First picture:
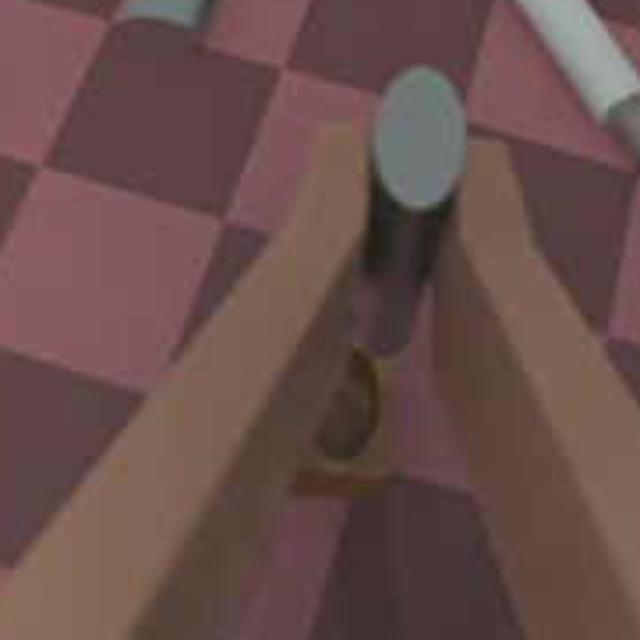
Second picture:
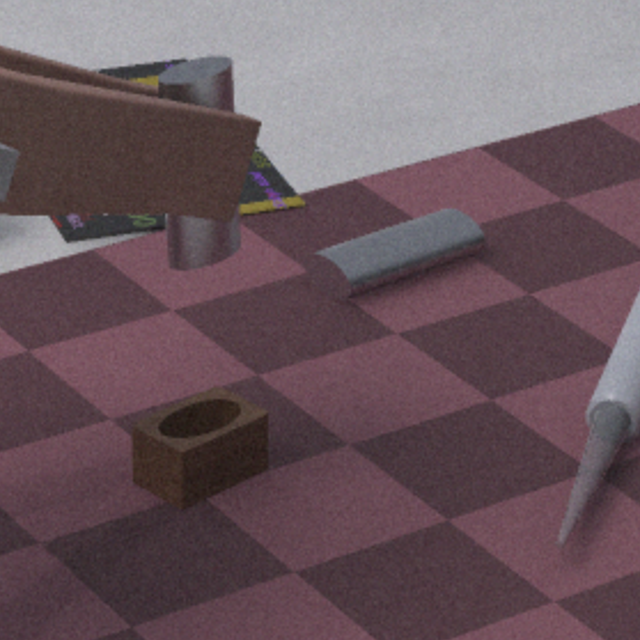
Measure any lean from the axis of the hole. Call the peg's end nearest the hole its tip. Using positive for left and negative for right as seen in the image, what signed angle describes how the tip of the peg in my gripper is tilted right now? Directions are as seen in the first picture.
-1.8°
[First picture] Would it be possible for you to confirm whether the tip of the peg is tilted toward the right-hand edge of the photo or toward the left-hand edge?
It is tilted toward the right-hand edge.
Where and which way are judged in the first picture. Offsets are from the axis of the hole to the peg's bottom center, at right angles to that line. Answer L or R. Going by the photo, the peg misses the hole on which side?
R
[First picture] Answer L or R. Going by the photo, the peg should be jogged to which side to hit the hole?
L
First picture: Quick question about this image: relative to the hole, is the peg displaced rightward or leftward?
It's displaced rightward.
